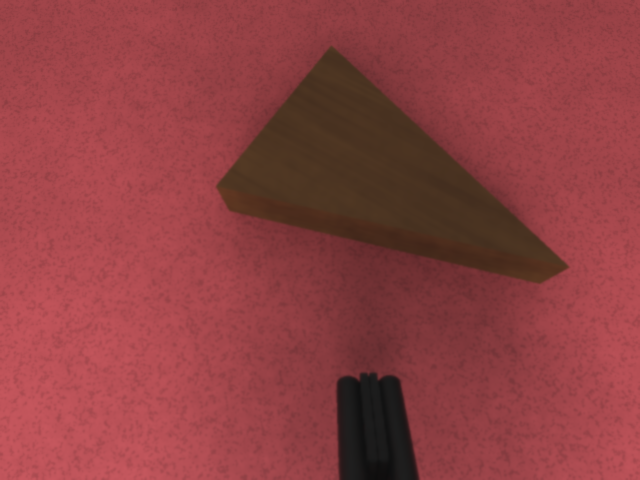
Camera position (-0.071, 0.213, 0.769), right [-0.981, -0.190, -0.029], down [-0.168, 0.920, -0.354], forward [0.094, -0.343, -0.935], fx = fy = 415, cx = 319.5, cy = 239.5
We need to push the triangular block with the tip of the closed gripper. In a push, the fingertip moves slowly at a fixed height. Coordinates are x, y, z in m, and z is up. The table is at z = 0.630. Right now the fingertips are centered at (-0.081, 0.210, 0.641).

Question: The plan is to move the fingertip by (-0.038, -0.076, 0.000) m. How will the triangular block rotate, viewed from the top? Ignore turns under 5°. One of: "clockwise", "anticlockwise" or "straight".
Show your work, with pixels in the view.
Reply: The push goes from (367, 392) to (511, 183).
In the view, it goes mostly up.
The center of mass is at (362, 171).
The push's line passes right of the center of mass.
Pushing up, right of the center of mass, turns it counterclockwise.
Answer: anticlockwise
